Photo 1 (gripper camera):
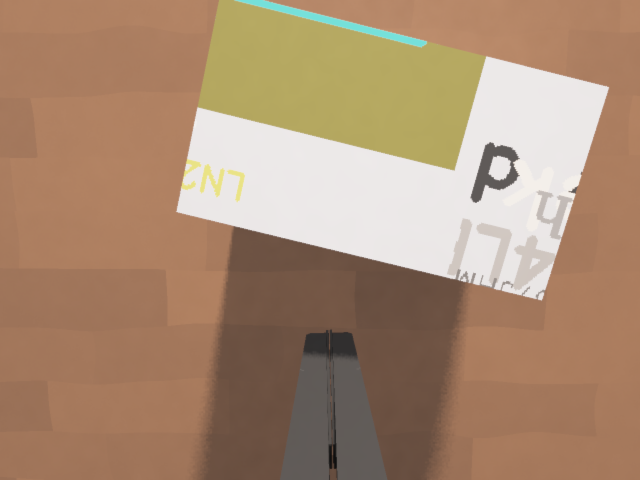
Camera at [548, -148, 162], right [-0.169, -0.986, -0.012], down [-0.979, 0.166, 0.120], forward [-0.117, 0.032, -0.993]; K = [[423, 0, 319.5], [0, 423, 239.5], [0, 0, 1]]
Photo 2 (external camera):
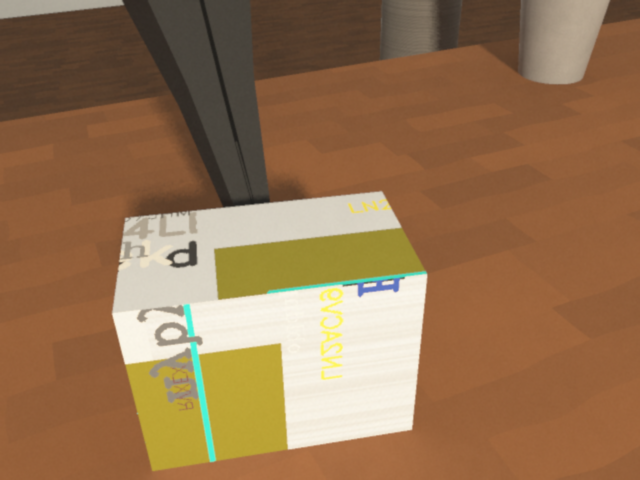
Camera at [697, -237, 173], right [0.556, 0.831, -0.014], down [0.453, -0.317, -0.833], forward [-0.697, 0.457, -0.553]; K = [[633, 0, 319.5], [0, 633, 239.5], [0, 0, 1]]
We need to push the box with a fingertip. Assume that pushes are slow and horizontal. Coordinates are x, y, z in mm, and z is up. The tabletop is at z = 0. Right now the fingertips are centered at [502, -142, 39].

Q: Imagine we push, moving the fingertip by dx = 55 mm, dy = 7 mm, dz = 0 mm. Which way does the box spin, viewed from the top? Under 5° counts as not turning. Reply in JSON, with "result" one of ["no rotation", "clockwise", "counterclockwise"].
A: {"result": "clockwise"}

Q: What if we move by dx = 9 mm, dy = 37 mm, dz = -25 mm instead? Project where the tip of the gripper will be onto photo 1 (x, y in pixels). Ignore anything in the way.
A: [223, 311]
